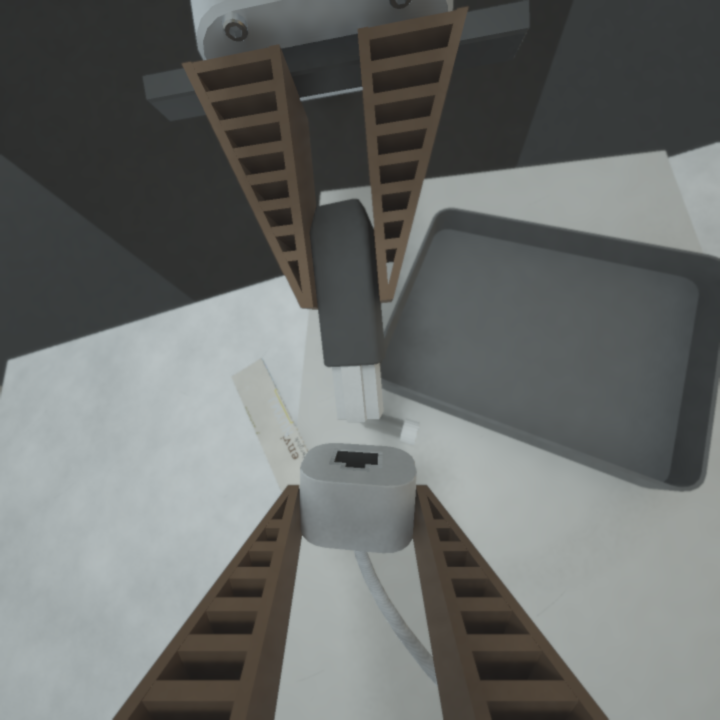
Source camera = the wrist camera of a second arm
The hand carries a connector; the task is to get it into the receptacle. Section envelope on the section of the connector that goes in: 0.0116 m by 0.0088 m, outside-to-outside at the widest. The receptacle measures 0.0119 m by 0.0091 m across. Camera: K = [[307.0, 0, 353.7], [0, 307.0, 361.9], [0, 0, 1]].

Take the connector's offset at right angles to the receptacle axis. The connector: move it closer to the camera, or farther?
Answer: Closer

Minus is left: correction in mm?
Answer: -0.8 mm

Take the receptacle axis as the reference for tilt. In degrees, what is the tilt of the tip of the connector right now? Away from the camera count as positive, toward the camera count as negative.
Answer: -2.0°

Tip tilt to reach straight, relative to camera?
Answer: 2.0° away from the camera.

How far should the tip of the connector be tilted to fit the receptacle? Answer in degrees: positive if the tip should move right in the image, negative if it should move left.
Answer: -7.0°

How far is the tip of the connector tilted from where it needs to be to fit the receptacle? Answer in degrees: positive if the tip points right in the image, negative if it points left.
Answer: +7.0°

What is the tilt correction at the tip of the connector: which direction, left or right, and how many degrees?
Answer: Left, 7.0°
